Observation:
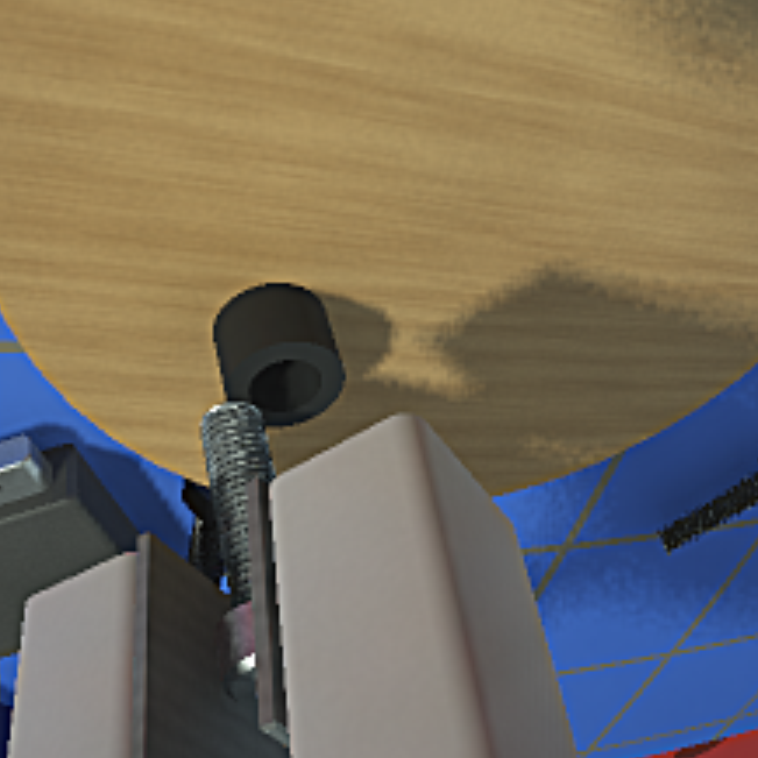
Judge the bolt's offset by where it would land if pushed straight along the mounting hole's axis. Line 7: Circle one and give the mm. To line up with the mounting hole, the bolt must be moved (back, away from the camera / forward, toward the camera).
Forward, toward the camera, 2.8 mm

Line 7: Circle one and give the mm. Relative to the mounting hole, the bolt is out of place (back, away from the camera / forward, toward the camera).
Back, away from the camera, 2.8 mm

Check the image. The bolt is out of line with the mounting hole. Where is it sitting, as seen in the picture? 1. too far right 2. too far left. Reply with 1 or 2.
2
